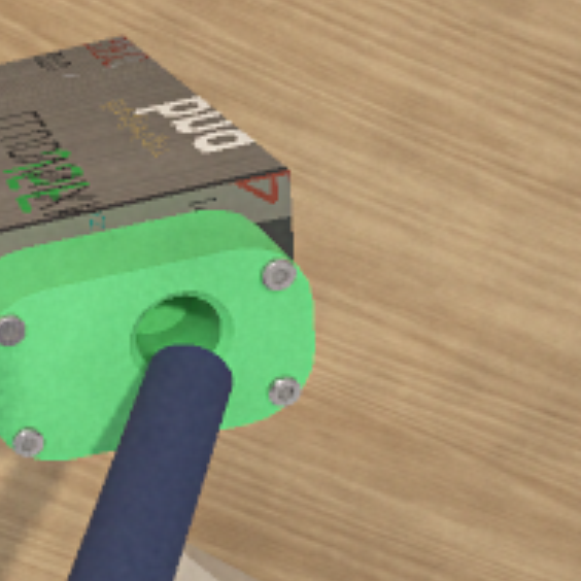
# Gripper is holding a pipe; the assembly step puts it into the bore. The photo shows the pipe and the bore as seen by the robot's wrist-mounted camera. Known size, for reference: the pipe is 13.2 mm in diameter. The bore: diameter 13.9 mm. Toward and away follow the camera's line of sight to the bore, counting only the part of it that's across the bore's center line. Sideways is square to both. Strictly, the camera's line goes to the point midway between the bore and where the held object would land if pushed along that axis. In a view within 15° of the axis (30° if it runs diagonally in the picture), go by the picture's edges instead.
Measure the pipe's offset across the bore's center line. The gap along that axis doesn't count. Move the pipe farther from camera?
No

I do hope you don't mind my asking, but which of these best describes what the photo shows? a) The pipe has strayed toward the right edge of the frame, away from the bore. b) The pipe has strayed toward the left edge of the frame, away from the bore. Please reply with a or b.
b

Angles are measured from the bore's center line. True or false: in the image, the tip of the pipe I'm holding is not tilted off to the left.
True

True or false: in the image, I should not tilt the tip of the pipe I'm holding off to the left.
False
